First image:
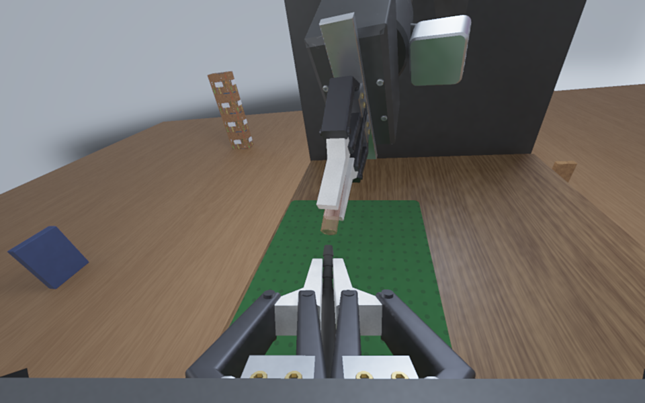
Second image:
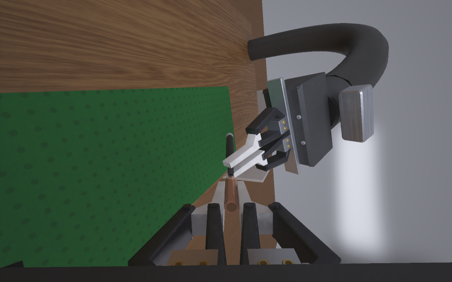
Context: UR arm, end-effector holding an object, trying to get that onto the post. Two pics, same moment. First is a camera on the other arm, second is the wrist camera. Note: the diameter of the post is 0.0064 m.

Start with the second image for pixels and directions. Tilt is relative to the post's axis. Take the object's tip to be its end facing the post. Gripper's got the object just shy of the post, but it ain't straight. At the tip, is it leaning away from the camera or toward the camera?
Away
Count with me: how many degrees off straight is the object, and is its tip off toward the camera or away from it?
8 degrees, away from the camera.
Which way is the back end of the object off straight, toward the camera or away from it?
Toward the camera, by 8°.
